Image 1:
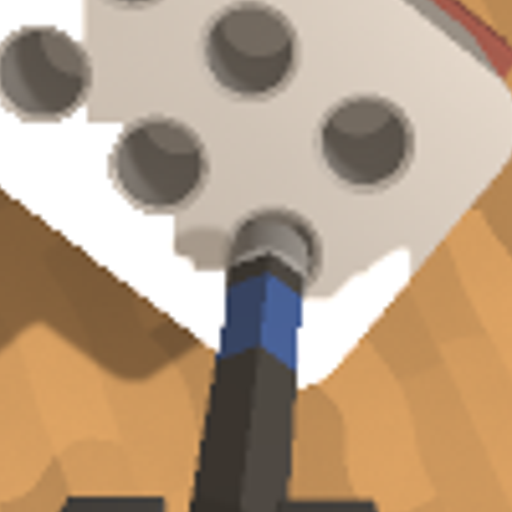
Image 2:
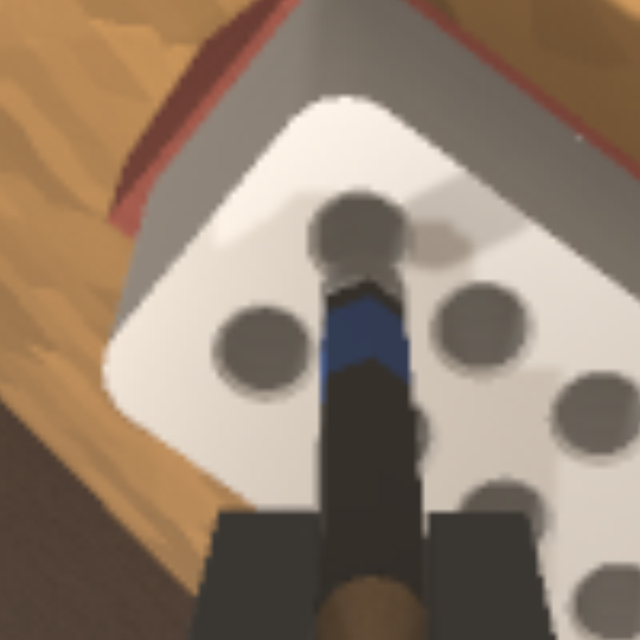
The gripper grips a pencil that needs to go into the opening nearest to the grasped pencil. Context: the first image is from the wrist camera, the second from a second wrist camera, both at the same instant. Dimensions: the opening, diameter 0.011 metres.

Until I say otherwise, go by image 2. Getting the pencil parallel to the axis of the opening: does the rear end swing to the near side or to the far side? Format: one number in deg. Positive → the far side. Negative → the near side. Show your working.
Leading end at (362, 292)
50 mm back along its center line: (366, 440)
If it were straight, that would be at (359, 496)
The difference has a component of 54.6 px to the near side
At about 9.53 px/mm, that's 54.6 / 9.53 = 5.7 mm
Its rear end leans asin(5.7 / 50) = 7° that way, so its leading end points to the far side
Answer: 7

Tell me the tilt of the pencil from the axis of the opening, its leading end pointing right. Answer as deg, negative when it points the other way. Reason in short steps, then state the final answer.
Leading end at (362, 292)
50 mm back along its center line: (366, 440)
If it were straight, that would be at (359, 496)
The difference has a component of 6.6 px right
At about 10.62 px/mm, that's 6.6 / 10.62 = 0.6 mm
Its rear end leans asin(0.6 / 50) = 1° that way, so its leading end points left
Answer: -1

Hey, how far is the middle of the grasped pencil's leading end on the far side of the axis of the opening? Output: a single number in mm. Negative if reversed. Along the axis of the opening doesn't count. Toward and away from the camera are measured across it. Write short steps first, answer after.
Image 2: leading end at (362, 292), opening at (361, 240)
Image 1: leading end at (269, 257), opening at (273, 255)
Let g be the gap along the axis, d the offset away from image 2's camera, and s the offset to the right in image 2
s ≈ 0.3 mm
In image 2 it looks 5.9 mm out along the axis: 0.37 g + 0.93 d = 5.9
In image 1 it looks 0.3 mm out along the axis: 0.23 g - 0.97 d + 0.08 s = 0.3
Solving: g = 10.4 mm, d = 2.2 mm
Answer: 2.2
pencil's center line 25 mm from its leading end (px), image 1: (259, 335)
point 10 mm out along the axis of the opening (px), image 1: (270, 274)
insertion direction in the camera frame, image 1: [-0.02, -0.23, 0.97]
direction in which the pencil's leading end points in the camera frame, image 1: [0.00, -0.34, 0.94]
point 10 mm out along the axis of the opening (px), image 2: (360, 272)
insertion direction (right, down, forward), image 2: [0.03, -0.34, 0.94]
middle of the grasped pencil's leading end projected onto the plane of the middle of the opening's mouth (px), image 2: (363, 258)
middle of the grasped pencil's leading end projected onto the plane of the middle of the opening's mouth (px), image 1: (271, 238)

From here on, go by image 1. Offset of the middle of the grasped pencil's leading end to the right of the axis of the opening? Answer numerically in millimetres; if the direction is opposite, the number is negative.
-0.2
